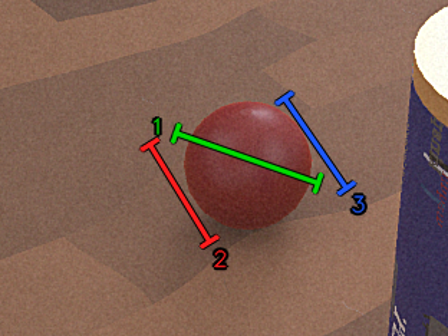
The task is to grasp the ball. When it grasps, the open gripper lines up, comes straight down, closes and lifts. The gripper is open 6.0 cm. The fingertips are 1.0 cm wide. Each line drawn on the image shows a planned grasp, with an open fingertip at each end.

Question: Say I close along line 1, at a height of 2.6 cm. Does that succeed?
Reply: Yes
